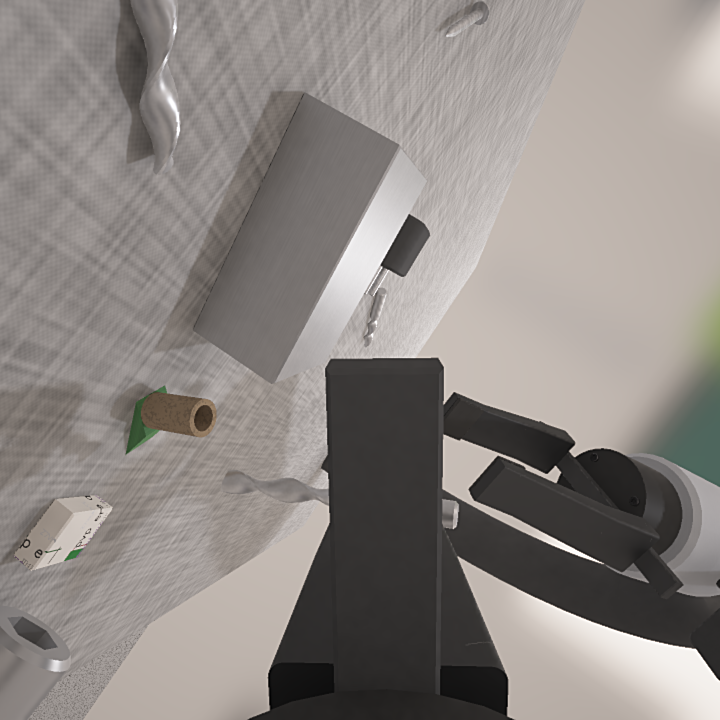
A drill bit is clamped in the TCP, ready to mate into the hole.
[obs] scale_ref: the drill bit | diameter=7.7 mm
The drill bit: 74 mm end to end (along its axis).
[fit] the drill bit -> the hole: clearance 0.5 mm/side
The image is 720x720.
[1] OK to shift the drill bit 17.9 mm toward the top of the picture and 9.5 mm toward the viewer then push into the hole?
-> No. Swing the drill bit's tail end 3 degrees toward the bottom of the picture and 9 degrees toward the viewer, pivoting on its leading end. Then make that move, and slide it straight in.
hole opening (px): [203, 418]
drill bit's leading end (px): [225, 480]
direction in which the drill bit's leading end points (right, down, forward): [-0.96, -0.07, 0.27]
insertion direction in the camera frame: [-0.90, -0.08, 0.42]
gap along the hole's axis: 7.1 mm
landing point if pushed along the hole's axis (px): [208, 476]
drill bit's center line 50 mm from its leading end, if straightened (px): [366, 511]
